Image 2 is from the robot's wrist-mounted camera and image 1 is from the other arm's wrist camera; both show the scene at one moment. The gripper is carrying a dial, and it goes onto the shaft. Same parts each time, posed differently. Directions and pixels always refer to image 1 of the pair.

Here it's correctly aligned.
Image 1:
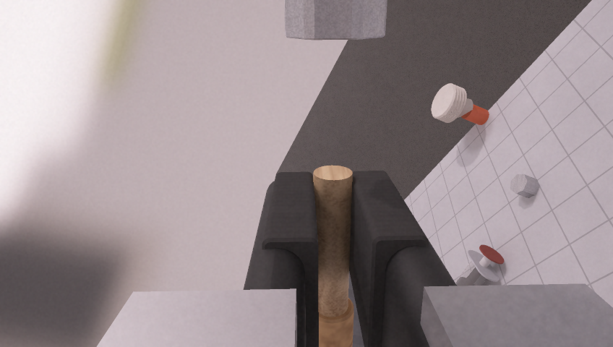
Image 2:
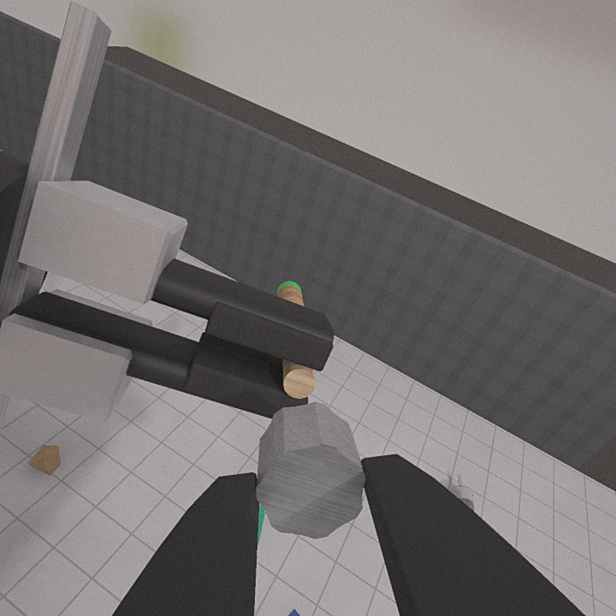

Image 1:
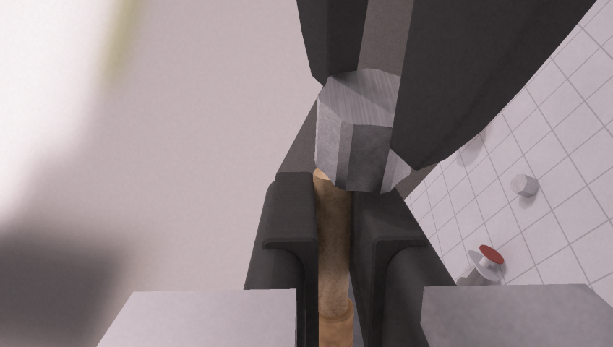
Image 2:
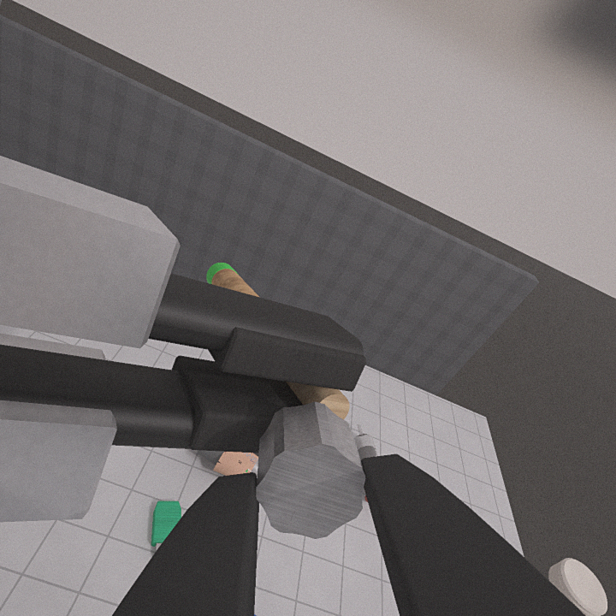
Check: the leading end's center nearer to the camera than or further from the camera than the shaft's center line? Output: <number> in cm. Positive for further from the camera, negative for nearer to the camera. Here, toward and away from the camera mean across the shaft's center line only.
-0.6

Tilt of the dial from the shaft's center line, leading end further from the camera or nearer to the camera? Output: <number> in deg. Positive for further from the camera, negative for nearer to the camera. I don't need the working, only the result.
20

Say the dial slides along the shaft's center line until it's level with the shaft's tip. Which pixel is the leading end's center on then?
(361, 184)

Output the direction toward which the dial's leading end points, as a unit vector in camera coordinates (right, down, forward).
[-0.03, 0.73, 0.69]

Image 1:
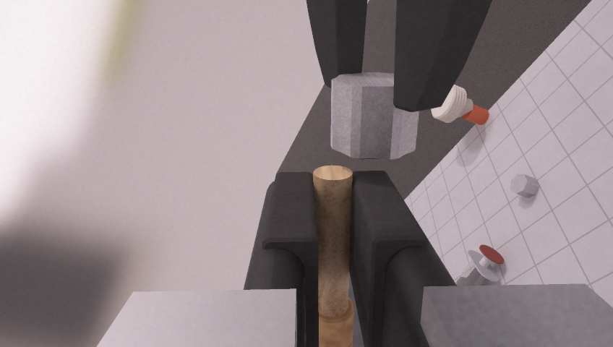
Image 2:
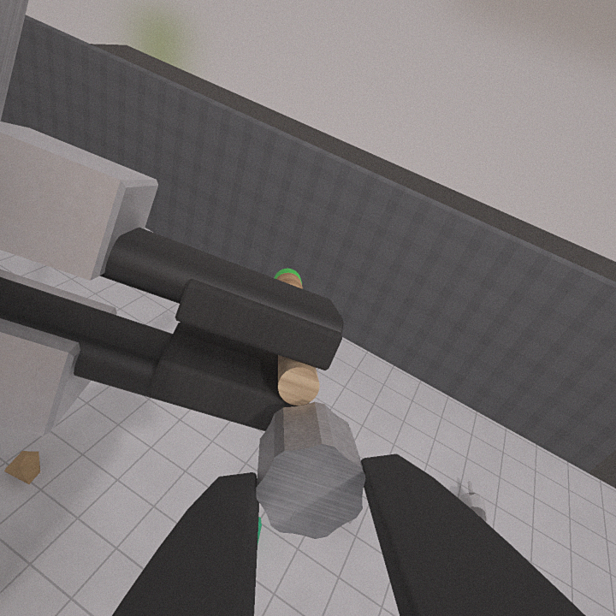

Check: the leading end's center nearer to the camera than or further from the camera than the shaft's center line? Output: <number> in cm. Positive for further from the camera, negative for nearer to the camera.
0.7

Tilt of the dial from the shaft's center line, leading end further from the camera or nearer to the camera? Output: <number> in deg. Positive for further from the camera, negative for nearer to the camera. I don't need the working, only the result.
0

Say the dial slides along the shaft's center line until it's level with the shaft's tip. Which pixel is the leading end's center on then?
(371, 163)

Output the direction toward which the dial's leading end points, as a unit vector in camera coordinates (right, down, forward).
[0.01, 0.92, 0.39]

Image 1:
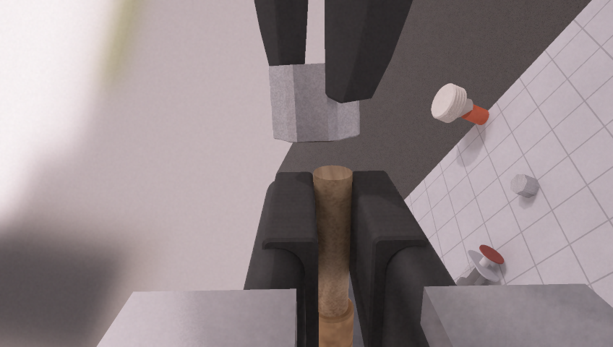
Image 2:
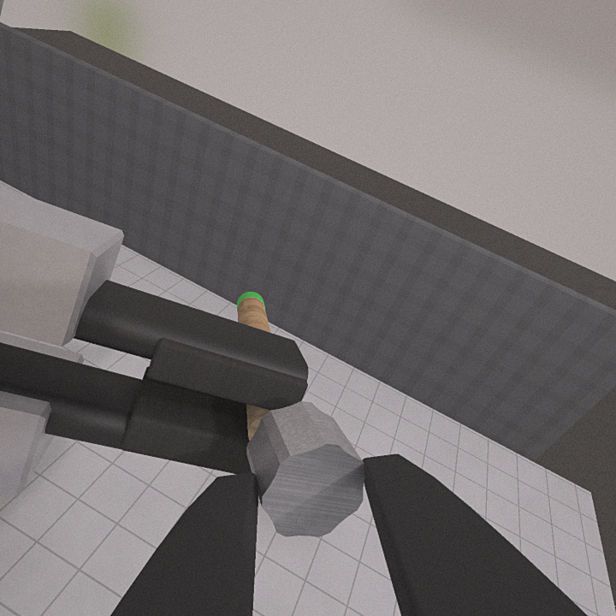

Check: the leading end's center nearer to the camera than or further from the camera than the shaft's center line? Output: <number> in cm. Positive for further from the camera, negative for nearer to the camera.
0.3

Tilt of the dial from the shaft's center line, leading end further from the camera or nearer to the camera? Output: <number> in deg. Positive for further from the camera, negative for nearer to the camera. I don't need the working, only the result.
-8

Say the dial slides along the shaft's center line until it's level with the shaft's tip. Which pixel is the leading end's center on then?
(316, 166)

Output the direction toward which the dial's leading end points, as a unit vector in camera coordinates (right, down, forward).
[0.05, 0.96, 0.26]

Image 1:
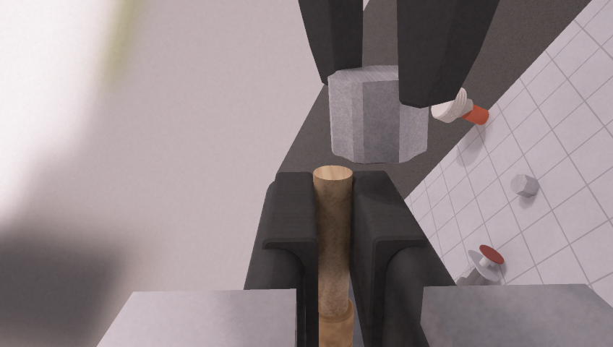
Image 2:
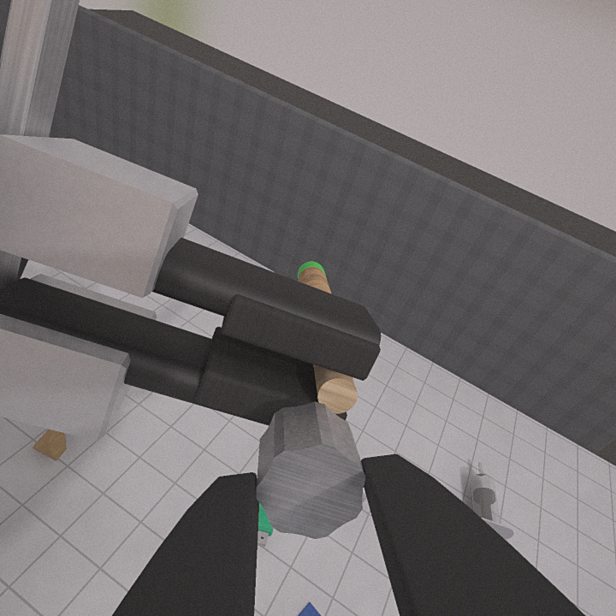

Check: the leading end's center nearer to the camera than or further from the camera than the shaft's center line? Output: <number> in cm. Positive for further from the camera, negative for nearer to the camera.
-0.3

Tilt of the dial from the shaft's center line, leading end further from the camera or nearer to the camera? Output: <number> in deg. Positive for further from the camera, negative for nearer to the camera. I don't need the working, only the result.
1

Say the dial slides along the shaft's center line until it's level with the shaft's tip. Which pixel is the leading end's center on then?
(376, 178)

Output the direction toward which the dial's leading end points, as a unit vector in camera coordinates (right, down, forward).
[0.07, 0.92, 0.39]

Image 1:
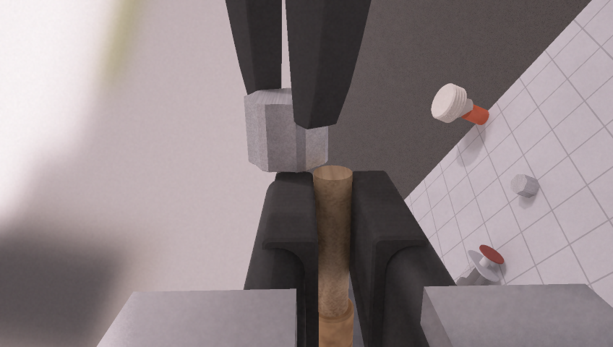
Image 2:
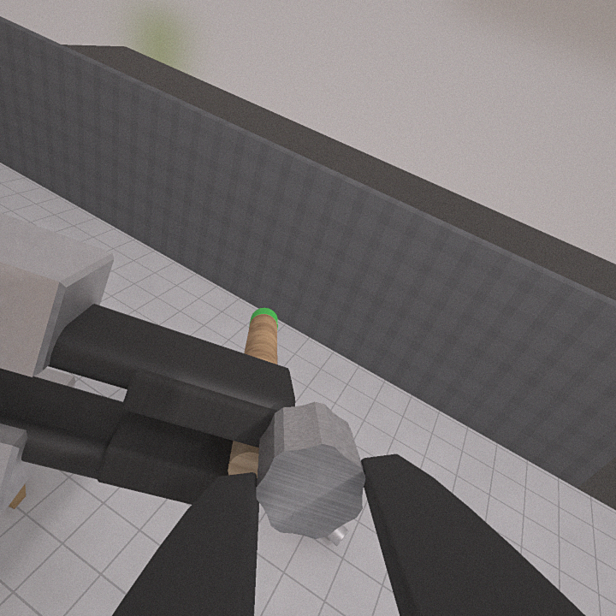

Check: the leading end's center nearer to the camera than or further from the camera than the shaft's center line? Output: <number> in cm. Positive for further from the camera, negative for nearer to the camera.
0.9

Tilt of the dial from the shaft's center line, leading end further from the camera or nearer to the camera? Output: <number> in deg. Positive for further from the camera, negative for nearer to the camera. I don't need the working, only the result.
0

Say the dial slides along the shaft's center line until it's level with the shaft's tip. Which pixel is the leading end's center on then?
(288, 159)

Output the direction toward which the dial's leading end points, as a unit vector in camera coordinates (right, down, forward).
[0.01, 0.92, 0.39]
